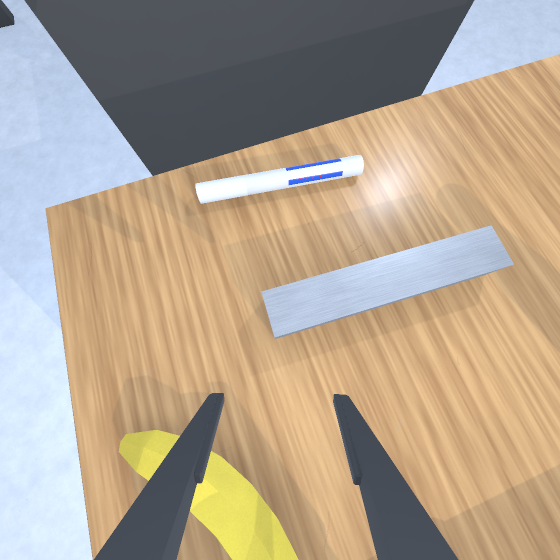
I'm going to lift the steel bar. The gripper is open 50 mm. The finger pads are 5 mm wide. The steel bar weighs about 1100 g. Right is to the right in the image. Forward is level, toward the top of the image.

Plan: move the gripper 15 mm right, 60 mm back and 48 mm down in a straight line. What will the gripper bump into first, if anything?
The banana
